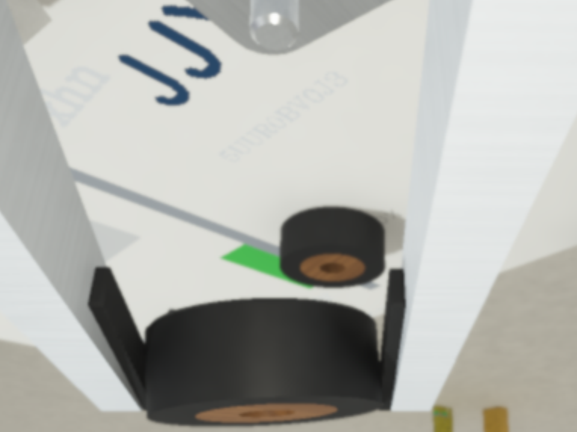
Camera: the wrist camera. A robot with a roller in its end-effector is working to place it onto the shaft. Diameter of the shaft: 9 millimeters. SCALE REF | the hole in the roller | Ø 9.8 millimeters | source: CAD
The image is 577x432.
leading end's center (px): (262, 328)
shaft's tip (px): (274, 37)
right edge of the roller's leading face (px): (374, 324)
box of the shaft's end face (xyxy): [255, 23, 292, 50]
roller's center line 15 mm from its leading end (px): (267, 413)
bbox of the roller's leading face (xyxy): [144, 295, 375, 352]
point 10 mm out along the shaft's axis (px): (272, 83)
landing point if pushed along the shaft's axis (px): (269, 50)

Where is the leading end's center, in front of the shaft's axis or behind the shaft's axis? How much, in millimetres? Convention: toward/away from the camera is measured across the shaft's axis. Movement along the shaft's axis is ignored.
behind, 3.6 mm

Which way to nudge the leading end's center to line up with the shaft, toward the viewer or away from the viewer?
toward

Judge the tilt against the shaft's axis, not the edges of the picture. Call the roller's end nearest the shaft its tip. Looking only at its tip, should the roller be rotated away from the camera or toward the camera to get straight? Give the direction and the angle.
Away from the camera, 5°

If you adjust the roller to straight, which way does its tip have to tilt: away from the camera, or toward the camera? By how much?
Away from the camera, 5 degrees

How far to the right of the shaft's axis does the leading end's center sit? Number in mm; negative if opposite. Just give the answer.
-0.7
